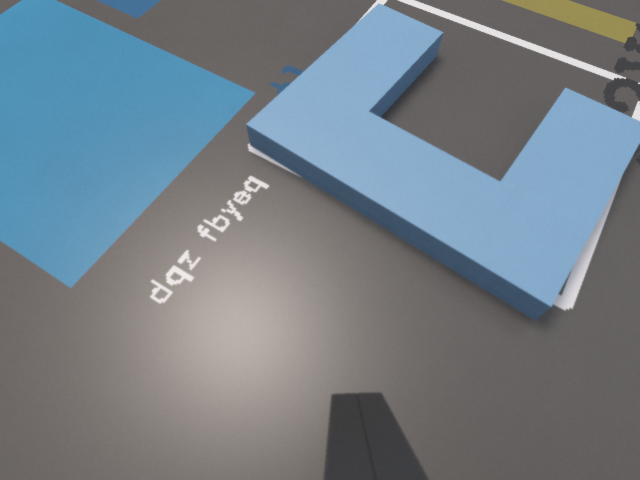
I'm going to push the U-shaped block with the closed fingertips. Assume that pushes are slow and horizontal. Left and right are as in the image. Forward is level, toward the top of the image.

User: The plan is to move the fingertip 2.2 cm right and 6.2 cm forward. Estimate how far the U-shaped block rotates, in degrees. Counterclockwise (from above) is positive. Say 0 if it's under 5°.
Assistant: 0

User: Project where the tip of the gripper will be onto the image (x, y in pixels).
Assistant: (419, 192)

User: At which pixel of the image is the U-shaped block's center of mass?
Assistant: (435, 146)

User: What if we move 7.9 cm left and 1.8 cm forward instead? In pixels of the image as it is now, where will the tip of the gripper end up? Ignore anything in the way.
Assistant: (53, 328)

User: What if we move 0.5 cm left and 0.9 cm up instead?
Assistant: (336, 389)
